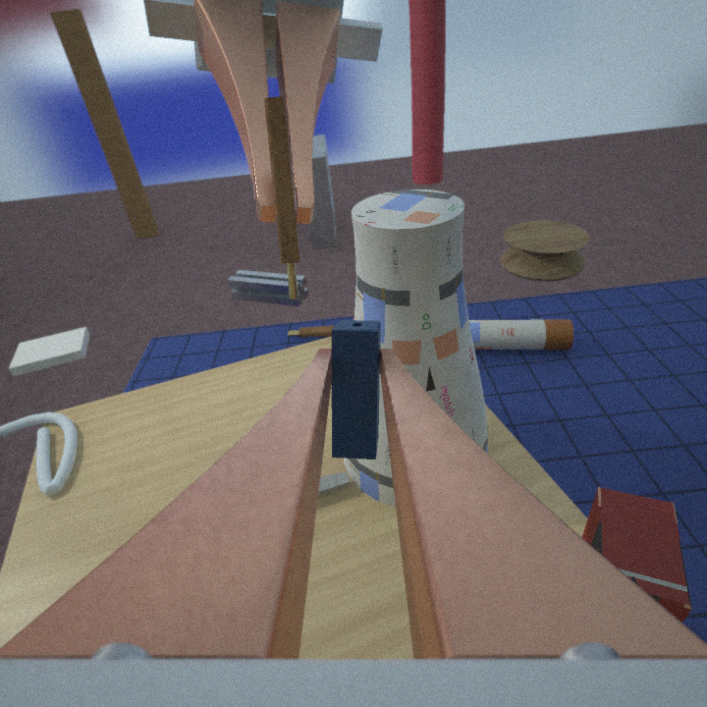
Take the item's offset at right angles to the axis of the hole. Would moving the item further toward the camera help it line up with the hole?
No

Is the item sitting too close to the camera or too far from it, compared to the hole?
Too close

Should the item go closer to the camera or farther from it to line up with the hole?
Farther

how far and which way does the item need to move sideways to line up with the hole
17.9 mm right

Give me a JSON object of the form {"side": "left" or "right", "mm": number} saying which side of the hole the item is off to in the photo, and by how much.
{"side": "left", "mm": 17.9}

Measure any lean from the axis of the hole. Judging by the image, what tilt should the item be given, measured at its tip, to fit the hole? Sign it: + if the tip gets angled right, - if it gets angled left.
-4°
